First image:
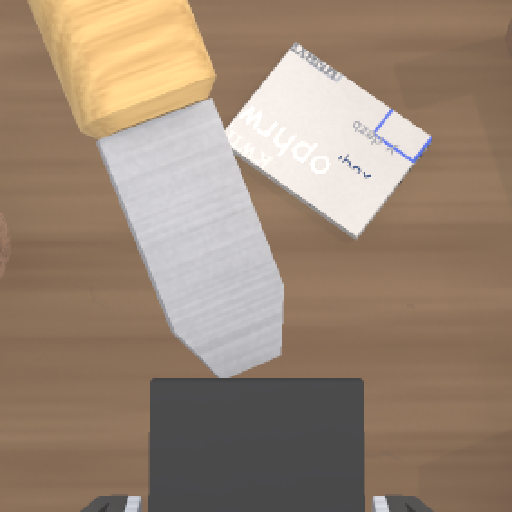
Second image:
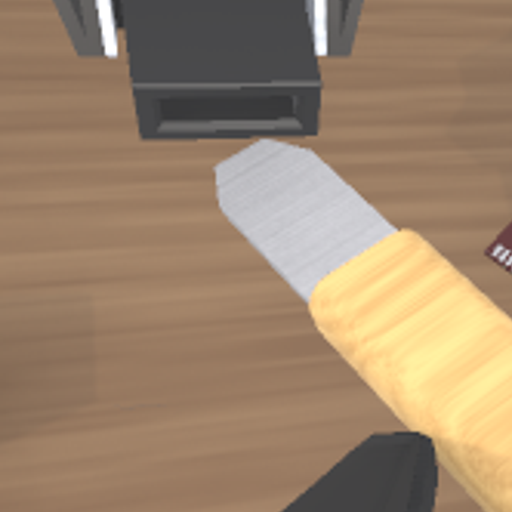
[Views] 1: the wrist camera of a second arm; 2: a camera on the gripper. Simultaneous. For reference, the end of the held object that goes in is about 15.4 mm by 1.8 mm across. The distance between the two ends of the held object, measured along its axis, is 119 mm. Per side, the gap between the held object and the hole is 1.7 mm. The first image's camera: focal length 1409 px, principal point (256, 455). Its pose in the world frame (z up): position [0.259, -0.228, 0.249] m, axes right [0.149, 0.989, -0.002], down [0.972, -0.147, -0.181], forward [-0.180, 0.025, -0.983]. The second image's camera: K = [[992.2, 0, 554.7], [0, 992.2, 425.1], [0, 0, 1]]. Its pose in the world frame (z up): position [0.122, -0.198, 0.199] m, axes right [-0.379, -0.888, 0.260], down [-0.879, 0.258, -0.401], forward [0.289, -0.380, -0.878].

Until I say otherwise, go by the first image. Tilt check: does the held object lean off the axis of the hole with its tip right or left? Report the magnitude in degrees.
Right, 21°
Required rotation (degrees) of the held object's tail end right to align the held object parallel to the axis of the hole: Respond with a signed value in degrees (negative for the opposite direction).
+21
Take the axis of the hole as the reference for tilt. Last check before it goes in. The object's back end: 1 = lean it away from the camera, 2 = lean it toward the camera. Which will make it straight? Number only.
1
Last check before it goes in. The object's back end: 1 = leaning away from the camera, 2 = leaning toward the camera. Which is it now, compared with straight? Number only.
2
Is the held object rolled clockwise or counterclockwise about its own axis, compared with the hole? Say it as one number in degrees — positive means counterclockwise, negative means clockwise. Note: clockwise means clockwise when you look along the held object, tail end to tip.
+14
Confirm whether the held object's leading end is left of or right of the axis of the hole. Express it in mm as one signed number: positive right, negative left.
-0.7
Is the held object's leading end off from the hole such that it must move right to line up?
Yes
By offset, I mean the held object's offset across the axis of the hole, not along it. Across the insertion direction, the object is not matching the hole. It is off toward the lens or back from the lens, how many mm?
Back from the lens, 4.4 mm.
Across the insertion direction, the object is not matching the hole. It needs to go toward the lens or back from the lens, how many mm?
Toward the lens, 4.4 mm.
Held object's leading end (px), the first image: (251, 367)
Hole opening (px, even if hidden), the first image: (256, 388)
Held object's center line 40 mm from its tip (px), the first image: (131, 62)
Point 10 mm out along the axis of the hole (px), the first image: (256, 310)
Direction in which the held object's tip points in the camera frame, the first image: [0.36, 0.92, 0.16]
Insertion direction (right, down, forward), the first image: [0.00, 0.98, -0.19]
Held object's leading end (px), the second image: (240, 154)
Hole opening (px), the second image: (231, 113)
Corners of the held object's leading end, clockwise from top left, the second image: (214, 166), (263, 138), (265, 142), (216, 171)
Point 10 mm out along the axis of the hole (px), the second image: (240, 171)
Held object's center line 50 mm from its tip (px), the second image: (439, 353)
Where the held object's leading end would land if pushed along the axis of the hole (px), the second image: (237, 133)
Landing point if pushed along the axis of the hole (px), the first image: (251, 396)
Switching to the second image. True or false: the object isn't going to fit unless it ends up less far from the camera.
True
